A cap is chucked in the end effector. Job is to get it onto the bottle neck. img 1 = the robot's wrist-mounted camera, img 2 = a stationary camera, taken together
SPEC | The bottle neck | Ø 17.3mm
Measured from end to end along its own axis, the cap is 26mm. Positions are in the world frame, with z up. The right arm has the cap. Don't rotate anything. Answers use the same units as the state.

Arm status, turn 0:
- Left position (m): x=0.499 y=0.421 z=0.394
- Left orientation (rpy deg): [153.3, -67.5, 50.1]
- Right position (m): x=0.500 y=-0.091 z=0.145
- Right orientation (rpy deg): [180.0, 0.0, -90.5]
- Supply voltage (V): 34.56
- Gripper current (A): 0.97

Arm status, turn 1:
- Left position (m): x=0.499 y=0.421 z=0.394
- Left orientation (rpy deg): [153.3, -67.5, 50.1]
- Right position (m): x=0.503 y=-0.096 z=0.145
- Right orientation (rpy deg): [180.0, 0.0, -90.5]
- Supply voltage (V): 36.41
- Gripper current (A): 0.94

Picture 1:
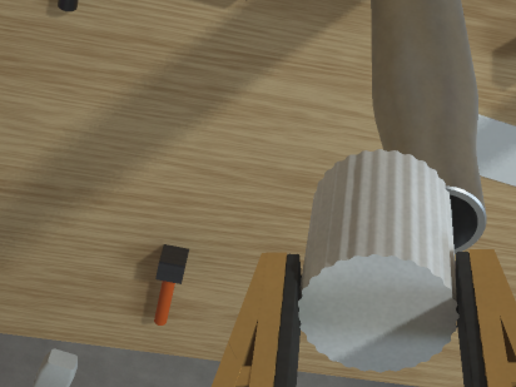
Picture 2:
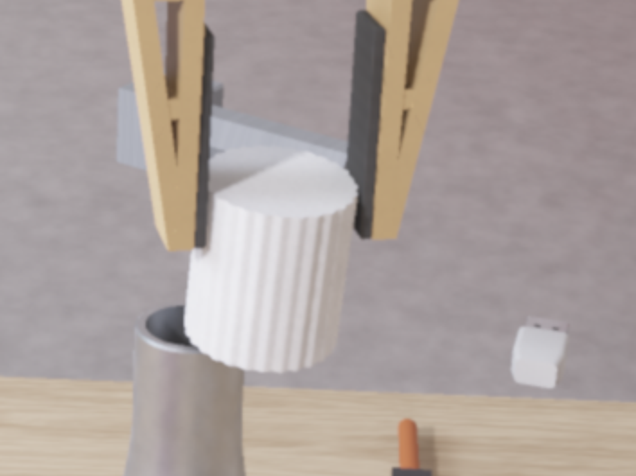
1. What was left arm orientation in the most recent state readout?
[153.3, -67.5, 50.1]

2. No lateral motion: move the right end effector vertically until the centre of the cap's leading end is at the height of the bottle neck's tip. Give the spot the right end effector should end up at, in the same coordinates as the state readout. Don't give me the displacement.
x=0.503 y=-0.096 z=0.144
